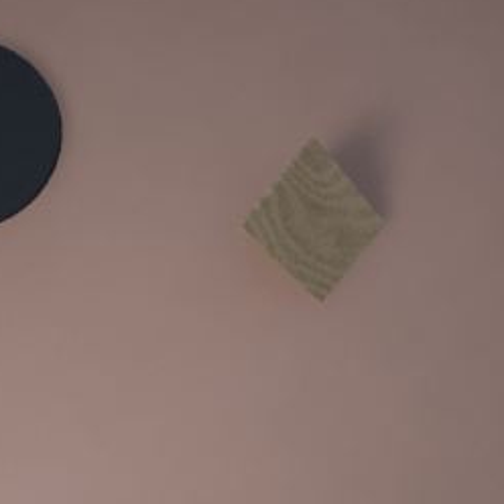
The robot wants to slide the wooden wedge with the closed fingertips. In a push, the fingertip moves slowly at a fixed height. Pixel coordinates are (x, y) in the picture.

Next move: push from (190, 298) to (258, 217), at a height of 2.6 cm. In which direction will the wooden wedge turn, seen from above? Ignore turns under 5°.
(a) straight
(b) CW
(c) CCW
b
